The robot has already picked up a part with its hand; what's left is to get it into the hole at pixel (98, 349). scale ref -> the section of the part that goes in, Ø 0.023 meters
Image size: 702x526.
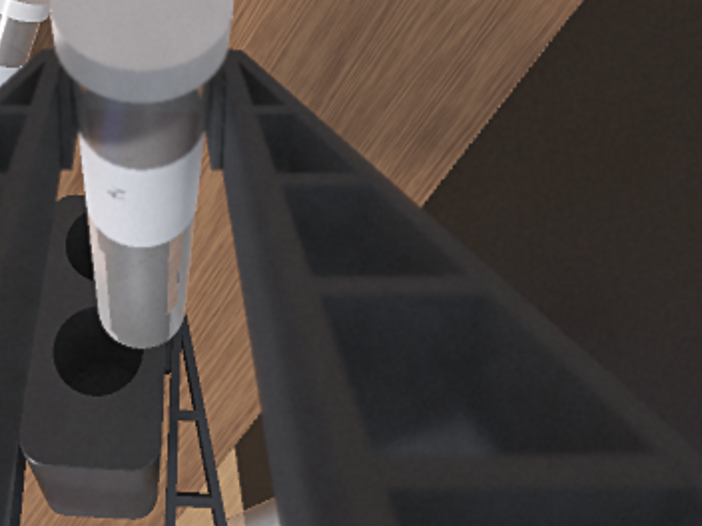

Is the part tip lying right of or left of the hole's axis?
right

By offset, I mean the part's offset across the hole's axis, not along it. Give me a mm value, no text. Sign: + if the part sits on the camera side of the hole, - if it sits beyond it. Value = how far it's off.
-1.0
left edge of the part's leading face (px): [103, 309]

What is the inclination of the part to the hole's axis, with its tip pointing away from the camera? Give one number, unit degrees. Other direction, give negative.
0
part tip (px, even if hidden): [141, 306]
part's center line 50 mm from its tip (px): [141, 218]
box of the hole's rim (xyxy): [52, 306, 143, 396]
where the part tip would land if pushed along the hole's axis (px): [141, 342]
